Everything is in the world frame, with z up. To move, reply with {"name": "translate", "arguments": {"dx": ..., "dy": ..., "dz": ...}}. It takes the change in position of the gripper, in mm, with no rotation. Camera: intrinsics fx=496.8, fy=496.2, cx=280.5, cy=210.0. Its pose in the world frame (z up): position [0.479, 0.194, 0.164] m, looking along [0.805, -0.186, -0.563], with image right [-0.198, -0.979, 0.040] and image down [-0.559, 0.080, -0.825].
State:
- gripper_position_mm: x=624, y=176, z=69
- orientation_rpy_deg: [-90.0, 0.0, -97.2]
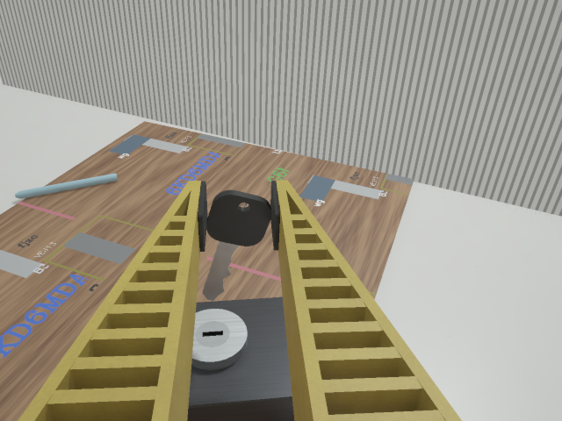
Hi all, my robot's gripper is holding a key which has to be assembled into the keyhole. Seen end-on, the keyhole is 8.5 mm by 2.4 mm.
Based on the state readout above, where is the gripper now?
x=624, y=176, z=69

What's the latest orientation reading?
[-90.0, 0.0, -97.2]

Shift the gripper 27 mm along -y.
{"name": "translate", "arguments": {"dx": 0, "dy": -27, "dz": 0}}
